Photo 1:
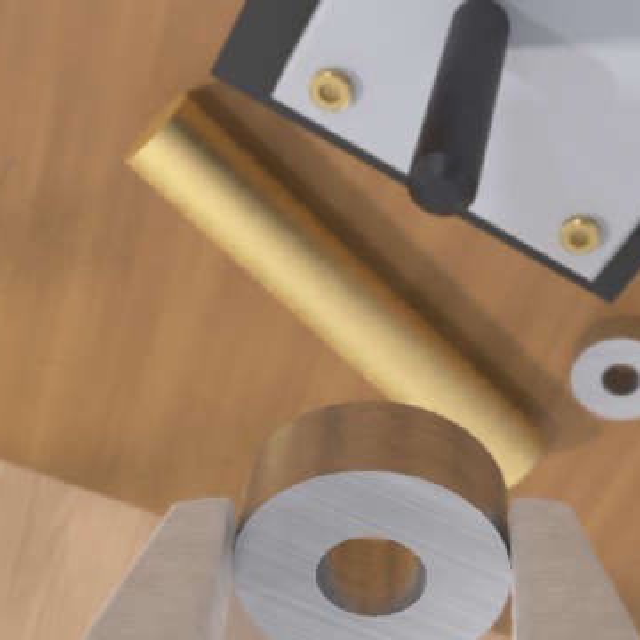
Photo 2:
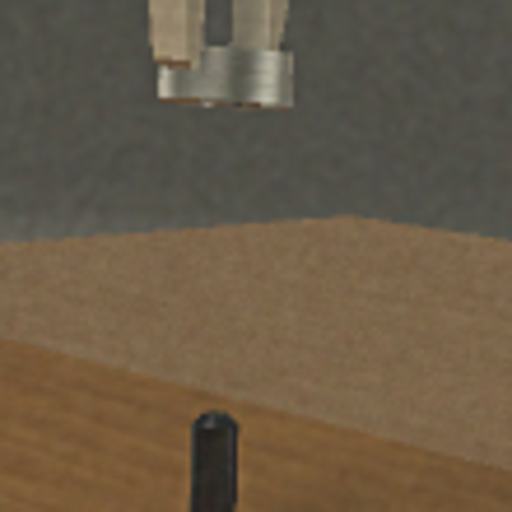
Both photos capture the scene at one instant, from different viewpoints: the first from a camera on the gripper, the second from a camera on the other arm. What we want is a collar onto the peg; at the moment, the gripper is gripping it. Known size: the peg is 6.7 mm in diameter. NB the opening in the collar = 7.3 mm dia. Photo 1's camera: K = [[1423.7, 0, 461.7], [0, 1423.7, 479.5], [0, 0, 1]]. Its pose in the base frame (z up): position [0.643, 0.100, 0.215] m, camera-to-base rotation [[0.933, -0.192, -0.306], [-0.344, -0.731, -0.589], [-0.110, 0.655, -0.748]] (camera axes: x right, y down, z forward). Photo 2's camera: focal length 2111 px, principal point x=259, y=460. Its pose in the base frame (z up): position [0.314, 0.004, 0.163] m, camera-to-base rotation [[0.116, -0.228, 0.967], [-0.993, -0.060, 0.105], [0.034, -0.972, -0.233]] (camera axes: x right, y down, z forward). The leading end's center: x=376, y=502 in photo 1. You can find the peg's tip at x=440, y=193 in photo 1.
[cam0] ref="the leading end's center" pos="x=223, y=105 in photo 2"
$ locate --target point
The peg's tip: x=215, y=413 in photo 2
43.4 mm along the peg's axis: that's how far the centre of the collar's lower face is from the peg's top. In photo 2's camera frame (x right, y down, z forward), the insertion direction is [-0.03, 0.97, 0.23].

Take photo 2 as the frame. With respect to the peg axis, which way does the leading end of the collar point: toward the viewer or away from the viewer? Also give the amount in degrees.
6° toward
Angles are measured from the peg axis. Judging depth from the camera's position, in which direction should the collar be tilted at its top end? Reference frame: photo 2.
Toward the camera's position
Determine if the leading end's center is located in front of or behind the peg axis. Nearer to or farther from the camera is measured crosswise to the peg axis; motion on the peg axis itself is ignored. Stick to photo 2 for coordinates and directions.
behind
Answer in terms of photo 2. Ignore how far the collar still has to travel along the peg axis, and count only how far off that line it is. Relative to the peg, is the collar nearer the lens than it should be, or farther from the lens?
Farther
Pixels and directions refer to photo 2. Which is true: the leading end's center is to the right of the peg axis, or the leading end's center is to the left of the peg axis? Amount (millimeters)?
0 mm
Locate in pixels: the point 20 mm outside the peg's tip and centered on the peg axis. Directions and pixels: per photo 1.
x=410, y=317
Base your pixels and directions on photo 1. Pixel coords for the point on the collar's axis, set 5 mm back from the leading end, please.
x=373, y=552
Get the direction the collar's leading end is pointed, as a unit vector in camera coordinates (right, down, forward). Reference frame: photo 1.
[0.00, -0.65, 0.76]
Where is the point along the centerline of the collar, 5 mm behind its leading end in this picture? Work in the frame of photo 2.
x=226, y=68
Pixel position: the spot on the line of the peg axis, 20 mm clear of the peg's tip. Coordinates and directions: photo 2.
x=219, y=274
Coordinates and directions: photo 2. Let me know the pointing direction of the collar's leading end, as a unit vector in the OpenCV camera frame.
[-0.07, 0.99, 0.13]
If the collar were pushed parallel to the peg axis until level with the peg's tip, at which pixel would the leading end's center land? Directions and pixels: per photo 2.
x=214, y=411
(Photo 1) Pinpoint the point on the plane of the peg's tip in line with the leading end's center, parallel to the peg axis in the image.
x=450, y=188
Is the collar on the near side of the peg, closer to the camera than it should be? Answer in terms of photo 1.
Yes
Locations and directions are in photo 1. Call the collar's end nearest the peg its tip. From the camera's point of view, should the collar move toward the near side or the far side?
Toward the far side.
